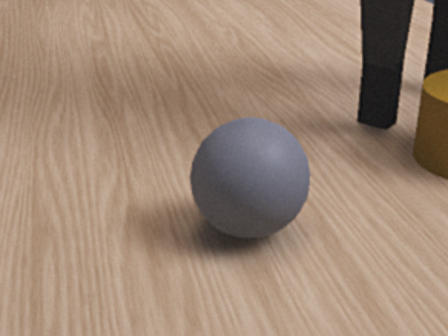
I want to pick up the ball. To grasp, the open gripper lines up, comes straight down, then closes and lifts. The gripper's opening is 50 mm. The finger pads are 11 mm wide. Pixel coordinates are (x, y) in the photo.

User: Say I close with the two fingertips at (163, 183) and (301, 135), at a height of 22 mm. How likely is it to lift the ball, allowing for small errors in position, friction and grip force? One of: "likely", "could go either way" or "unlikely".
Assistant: could go either way
